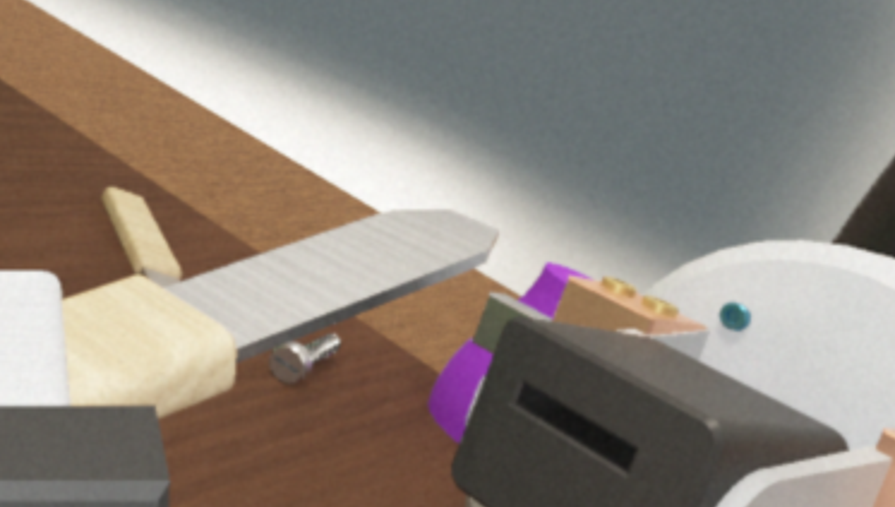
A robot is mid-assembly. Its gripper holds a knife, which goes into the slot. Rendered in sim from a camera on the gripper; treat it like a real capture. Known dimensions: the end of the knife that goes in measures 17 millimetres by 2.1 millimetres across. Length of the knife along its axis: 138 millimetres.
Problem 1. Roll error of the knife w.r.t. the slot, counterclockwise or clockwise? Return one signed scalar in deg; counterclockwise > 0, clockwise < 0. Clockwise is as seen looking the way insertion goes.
1.0
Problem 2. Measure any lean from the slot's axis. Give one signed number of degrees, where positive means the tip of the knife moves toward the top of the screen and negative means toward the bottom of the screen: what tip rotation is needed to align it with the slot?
-21.6
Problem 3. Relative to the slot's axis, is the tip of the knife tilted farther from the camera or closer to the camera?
Closer
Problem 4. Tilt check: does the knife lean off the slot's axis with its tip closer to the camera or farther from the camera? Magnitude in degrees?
Closer, 2.7 deg
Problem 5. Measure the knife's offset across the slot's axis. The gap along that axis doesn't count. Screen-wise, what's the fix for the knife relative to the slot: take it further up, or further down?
Take it further down on the screen.
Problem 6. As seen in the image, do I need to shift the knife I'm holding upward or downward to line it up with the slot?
downward
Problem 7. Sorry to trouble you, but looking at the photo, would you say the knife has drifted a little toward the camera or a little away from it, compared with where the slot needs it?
away
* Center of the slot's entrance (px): (571, 425)
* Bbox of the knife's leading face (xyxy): [448, 208, 499, 236]
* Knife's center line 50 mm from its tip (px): (226, 313)
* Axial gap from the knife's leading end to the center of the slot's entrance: 3.3 mm
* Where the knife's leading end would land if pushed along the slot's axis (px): (487, 225)
